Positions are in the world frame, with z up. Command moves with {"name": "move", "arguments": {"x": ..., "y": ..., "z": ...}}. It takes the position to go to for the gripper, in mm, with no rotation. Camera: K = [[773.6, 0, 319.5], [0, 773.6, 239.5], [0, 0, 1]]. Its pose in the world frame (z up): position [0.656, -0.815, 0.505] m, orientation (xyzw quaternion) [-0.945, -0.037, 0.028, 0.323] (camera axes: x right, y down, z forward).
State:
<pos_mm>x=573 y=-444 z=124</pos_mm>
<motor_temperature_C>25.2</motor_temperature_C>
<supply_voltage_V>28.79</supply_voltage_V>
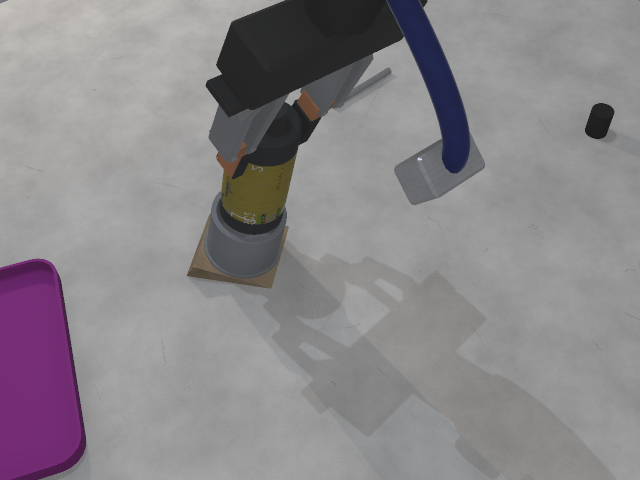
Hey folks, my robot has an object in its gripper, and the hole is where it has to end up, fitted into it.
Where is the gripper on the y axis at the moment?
-444 mm
